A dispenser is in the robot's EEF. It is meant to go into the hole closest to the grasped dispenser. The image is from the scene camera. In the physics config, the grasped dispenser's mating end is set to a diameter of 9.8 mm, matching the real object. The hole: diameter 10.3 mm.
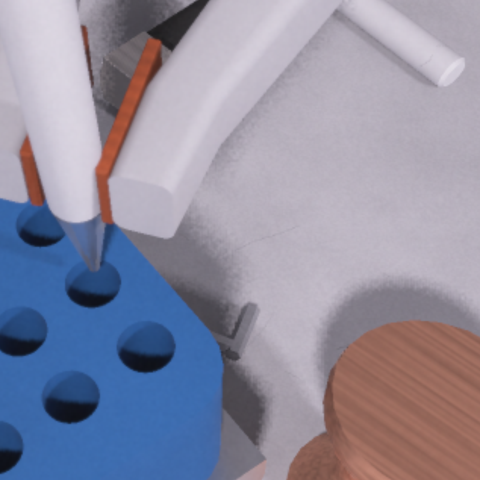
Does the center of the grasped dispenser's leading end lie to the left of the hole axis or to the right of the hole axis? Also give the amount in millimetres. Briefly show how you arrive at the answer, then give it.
Tip at (94, 267), hole at (92, 283)
Gap along the axis ≈ 3.5 mm
Pushed straight in, it lands at (95, 276)
Its miss has a component of 4.0 px to the right
Scale that way ≈ 5.48 px/mm
Offset = 4.0 / 5.48 = 0.7 mm
=> right, 0.7 mm
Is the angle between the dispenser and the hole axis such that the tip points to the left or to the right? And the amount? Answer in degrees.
right, 2 degrees
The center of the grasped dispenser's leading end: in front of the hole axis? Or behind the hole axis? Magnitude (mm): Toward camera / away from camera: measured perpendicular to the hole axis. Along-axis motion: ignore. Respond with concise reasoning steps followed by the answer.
Tip at (94, 267), hole at (92, 283)
Gap along the axis ≈ 3.5 mm
Pushed straight in, it lands at (95, 276)
Its miss has a component of 6.5 px away from the viewer
Scale that way ≈ 4.74 px/mm
Offset = 6.5 / 4.74 = 1.4 mm
=> behind, 1.4 mm
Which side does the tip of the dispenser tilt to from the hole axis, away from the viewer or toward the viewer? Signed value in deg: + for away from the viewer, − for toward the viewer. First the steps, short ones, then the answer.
If it were straight, the dispenser would be seen about 29° from end-on
It's seen about 23° from end-on
Its tail end leans 29 - 23 = 6° toward the viewer, so its tip points away from the viewer
=> 6
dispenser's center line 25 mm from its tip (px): (81, 209)
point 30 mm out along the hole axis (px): (79, 197)
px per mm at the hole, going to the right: 5.5
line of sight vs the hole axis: 29 degrees
